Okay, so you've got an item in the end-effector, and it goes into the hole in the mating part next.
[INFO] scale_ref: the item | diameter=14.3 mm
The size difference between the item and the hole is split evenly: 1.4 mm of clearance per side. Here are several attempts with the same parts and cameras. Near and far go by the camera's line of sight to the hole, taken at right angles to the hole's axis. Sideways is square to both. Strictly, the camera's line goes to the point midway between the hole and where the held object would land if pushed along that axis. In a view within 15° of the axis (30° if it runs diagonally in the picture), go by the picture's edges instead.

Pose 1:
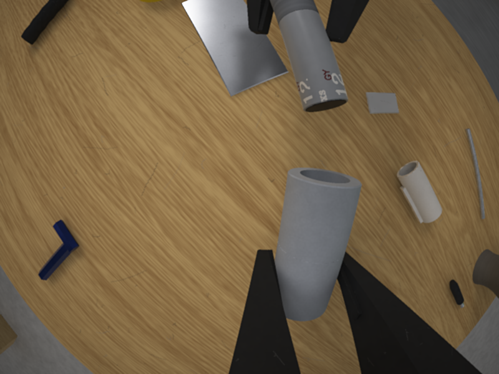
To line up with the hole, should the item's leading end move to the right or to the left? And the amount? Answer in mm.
2.6 mm right
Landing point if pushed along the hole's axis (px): (316, 177)

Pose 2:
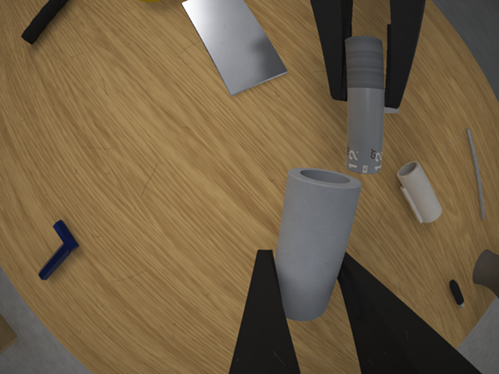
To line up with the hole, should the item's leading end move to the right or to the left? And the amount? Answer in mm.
13.2 mm left
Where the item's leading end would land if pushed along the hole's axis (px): (362, 174)

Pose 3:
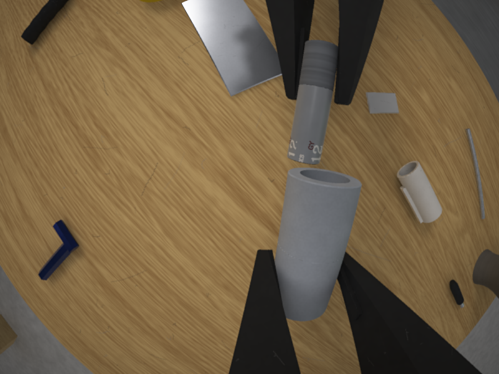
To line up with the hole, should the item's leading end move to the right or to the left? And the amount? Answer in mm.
9.0 mm right
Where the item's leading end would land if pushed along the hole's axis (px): (302, 161)

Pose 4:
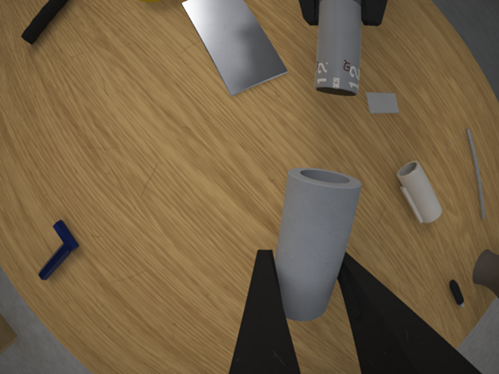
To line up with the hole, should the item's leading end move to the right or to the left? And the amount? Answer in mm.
0.0 mm
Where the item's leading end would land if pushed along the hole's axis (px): (325, 176)

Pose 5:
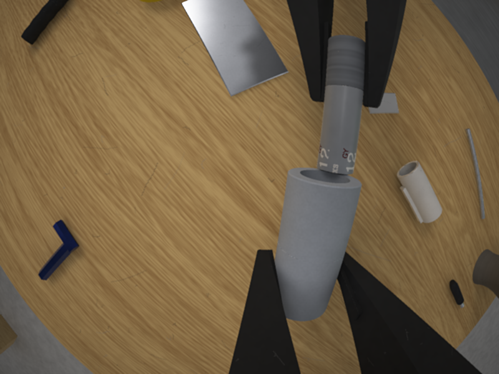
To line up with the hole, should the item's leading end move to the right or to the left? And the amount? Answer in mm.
3.1 mm left
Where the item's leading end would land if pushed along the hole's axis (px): (334, 171)

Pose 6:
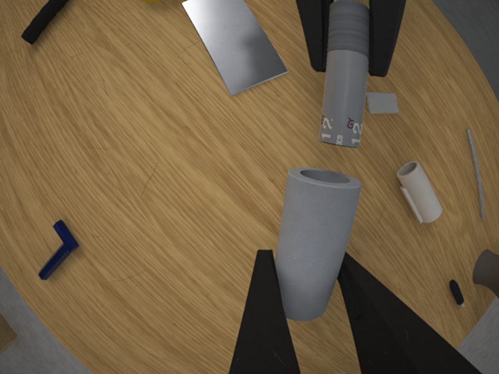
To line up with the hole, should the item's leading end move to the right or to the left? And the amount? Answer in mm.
2.9 mm left
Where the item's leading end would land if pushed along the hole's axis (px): (333, 174)

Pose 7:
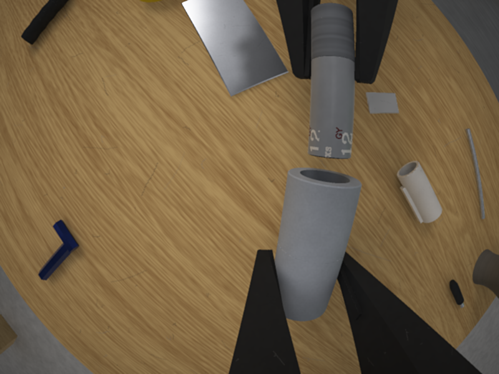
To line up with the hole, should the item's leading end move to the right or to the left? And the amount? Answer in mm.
0.3 mm left
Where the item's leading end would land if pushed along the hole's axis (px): (325, 176)

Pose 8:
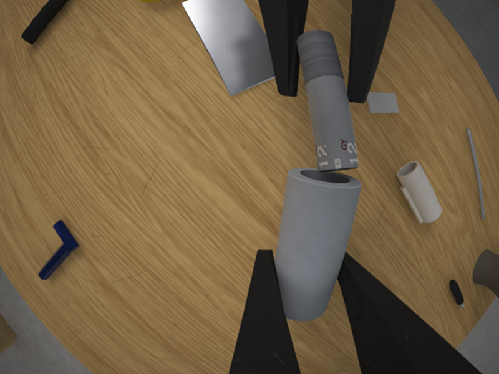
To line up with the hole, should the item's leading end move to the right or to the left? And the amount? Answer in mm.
4.1 mm left
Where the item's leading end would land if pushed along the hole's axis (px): (337, 176)
